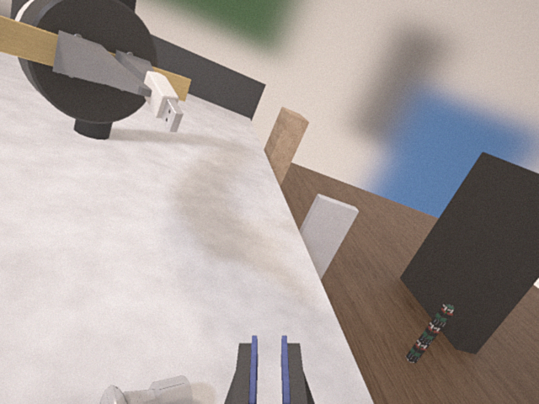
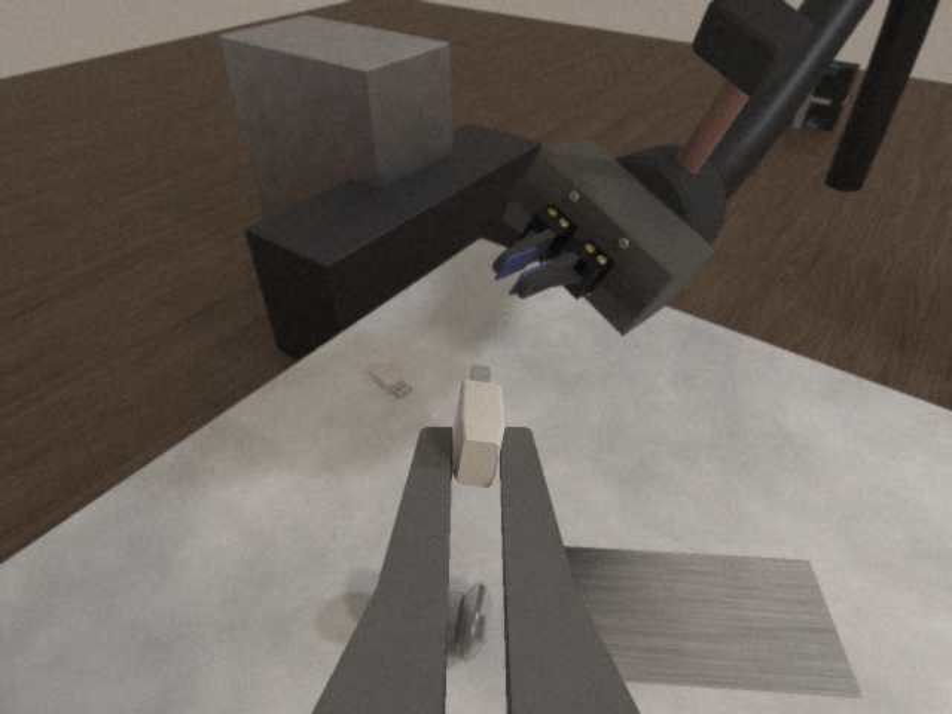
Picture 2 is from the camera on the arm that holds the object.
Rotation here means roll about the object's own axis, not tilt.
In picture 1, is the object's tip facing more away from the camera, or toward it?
Toward
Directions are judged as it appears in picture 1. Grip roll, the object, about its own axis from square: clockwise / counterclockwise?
Counterclockwise
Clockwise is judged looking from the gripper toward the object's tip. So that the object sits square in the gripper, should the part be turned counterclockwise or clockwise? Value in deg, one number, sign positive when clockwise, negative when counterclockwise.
-9
